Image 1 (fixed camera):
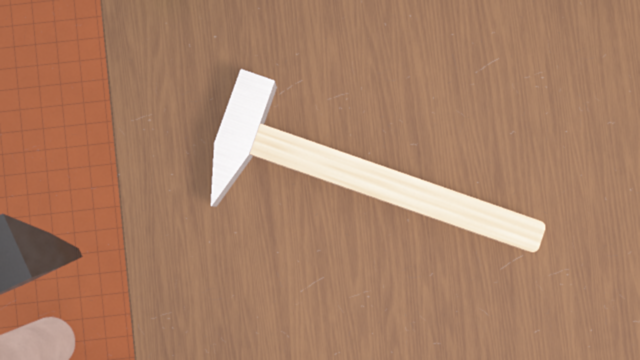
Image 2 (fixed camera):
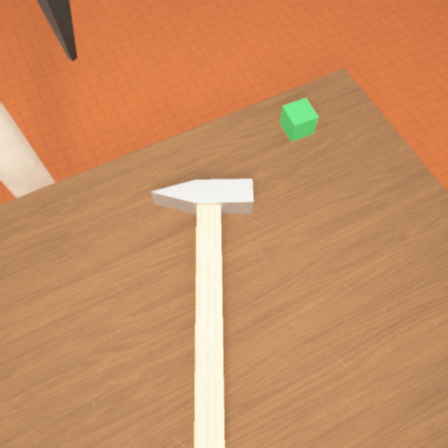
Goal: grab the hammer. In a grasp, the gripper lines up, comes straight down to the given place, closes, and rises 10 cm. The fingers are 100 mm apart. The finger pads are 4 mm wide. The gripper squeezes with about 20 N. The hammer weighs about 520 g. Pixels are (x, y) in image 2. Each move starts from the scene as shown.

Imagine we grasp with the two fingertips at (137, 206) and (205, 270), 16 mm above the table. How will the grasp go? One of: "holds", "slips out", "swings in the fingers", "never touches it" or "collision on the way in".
collision on the way in

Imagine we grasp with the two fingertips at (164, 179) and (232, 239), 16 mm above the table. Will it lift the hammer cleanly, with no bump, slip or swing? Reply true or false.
false

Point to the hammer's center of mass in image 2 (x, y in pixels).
(211, 211)
